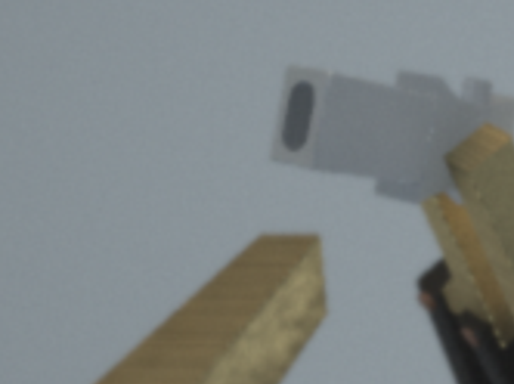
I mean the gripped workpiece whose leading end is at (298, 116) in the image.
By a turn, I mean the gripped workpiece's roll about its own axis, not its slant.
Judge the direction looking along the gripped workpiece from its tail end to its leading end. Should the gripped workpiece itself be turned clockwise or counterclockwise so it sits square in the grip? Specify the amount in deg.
13° counterclockwise

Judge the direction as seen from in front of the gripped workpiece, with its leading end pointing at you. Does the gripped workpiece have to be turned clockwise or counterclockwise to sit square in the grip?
Clockwise
